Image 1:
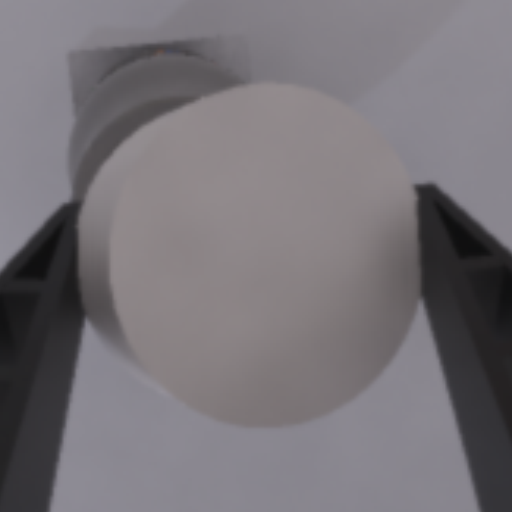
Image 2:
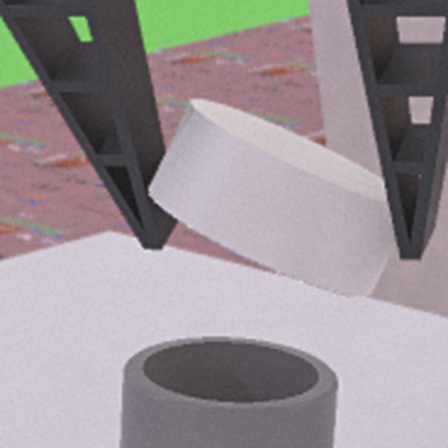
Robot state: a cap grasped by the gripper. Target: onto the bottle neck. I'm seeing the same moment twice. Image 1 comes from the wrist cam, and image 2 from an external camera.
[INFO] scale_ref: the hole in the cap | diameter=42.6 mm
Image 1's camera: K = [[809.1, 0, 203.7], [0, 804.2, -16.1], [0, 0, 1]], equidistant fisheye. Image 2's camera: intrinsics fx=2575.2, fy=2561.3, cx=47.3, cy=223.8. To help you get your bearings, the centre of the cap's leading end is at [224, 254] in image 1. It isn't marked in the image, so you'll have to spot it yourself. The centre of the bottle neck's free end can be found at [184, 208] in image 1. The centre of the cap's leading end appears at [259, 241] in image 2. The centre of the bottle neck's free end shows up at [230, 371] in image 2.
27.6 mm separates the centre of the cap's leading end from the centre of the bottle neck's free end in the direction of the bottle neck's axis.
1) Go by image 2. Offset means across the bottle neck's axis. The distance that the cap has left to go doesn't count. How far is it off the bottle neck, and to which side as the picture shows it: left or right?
4.0 mm to the right
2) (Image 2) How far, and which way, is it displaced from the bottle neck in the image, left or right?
4.0 mm right
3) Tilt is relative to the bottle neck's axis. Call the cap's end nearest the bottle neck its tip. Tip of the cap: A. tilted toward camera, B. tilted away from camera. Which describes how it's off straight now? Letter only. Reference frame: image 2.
A
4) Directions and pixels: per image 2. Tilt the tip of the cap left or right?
Right
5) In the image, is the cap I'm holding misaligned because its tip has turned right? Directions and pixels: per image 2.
No
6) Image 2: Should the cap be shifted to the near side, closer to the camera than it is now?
No
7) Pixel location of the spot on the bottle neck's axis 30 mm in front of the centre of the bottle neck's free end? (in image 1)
[195, 254]
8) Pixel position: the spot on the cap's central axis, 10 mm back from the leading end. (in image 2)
[281, 195]
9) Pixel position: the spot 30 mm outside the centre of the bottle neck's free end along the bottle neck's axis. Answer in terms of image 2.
[238, 224]
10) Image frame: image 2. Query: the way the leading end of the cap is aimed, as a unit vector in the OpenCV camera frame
[-0.41, 0.89, 0.19]
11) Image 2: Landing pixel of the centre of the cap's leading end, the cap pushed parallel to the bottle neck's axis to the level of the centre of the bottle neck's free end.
[251, 376]
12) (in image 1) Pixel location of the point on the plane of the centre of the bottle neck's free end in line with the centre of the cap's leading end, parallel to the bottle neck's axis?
[209, 211]
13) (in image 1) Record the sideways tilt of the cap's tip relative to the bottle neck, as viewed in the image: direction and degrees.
Left, 17.6°
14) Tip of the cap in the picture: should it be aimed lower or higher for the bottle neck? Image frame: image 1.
higher
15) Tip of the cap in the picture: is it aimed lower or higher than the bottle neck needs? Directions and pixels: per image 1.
lower
